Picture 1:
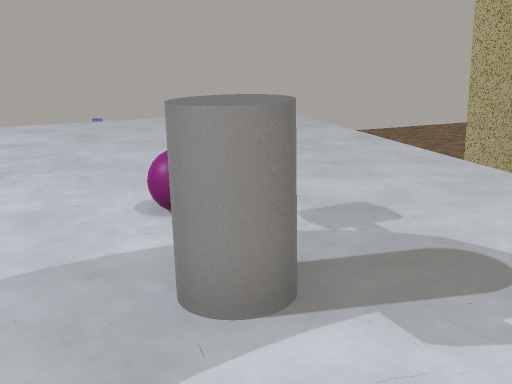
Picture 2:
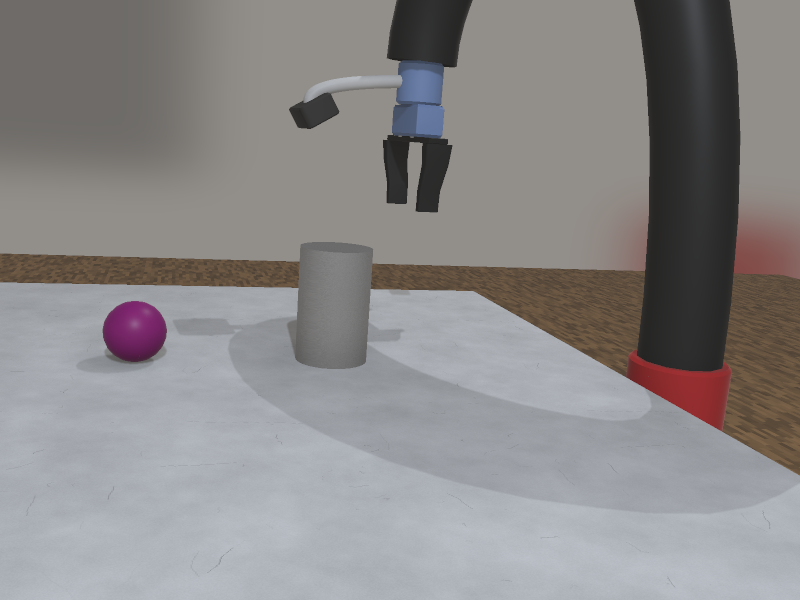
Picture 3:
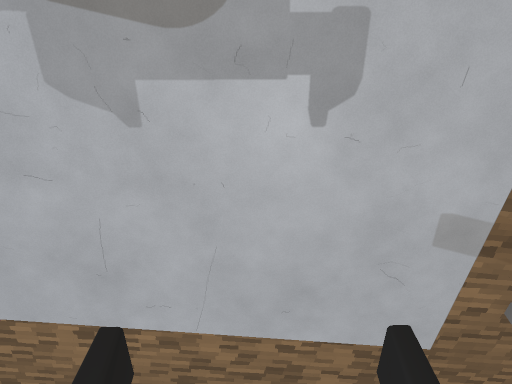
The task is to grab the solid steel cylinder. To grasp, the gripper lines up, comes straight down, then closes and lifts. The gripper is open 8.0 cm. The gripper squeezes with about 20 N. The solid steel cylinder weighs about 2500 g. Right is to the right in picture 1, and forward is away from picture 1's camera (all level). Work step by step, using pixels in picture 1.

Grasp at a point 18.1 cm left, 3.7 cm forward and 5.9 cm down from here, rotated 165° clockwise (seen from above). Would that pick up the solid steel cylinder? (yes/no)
Open fingertips: (203, 198) and (335, 169)
Their height above the table: 6.5 cm
Way in: clear.
The fingers overlap it by 3.7 cm from their tips.
They meet a corner or a slope.
That's too steep for friction to hold.
Answer: no
